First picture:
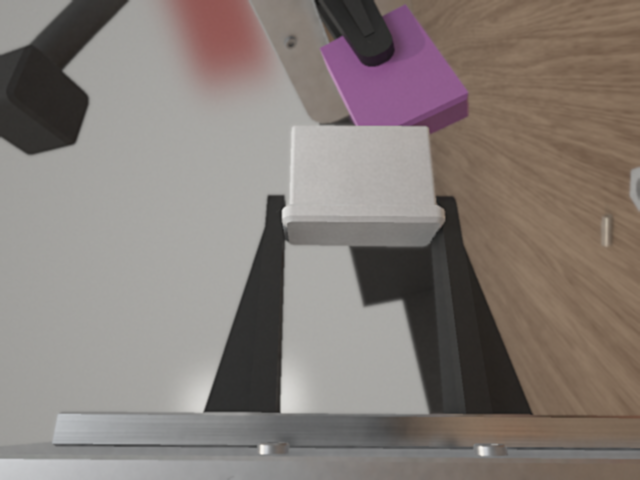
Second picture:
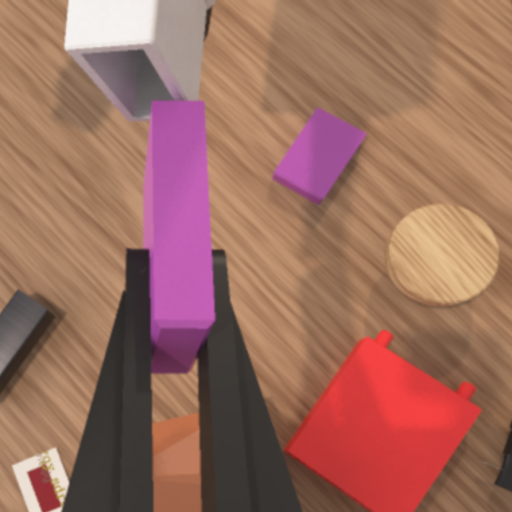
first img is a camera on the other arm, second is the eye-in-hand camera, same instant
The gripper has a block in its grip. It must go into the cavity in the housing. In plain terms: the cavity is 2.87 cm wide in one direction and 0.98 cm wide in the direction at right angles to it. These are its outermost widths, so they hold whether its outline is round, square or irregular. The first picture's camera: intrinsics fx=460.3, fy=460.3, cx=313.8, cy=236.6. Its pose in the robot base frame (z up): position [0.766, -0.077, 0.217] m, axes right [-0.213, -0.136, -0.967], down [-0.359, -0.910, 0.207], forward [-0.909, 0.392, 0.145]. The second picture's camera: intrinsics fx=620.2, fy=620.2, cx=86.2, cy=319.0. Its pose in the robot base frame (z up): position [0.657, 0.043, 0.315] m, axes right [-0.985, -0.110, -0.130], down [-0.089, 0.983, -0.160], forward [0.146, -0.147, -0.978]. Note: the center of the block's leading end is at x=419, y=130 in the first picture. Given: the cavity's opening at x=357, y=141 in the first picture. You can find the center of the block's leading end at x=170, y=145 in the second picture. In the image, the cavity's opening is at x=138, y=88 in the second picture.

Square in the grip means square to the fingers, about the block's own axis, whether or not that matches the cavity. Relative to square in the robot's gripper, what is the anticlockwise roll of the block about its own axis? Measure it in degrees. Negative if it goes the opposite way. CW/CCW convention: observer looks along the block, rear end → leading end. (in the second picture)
0
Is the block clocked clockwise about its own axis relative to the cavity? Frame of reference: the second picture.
Yes
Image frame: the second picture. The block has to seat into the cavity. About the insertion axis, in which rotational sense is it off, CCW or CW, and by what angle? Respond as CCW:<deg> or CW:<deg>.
CW:18
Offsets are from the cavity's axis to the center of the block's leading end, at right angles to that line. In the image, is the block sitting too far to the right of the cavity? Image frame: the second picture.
Yes
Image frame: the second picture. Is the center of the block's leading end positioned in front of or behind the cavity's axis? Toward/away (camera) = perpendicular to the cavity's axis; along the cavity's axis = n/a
Behind
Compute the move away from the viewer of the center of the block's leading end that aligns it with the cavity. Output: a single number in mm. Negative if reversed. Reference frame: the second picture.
-15
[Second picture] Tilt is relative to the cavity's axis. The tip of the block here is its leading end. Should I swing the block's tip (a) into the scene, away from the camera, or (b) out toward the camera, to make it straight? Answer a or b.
b
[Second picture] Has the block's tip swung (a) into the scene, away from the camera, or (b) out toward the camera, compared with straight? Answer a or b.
a
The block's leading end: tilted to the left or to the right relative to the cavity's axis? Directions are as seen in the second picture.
Left
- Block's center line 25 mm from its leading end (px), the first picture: x=384, y=70
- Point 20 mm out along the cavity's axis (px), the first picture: x=355, y=77
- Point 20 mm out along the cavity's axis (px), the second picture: x=127, y=207
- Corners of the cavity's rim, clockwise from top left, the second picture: x=80, y=53, x=143, y=49, x=184, y=116, x=134, y=118
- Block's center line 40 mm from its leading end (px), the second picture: x=175, y=344
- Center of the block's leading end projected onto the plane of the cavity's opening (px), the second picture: x=172, y=120
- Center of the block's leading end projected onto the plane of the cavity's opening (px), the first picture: x=421, y=146
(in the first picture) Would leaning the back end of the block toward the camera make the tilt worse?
No
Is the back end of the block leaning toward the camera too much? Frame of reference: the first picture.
No
